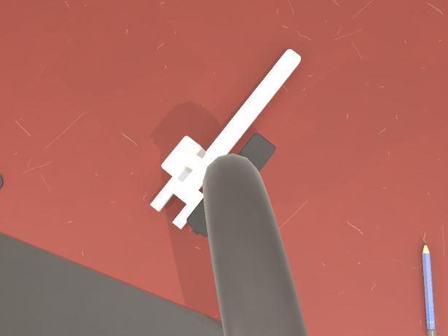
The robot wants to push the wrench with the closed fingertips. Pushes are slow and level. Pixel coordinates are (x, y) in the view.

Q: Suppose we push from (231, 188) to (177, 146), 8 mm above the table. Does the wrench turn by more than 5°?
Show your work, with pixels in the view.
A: In the view, it goes mostly left.
The center of mass is at (225, 141).
The push's line passes below the center of mass.
Pushing left, below the center of mass, turns it clockwise.
Answer: Yes.
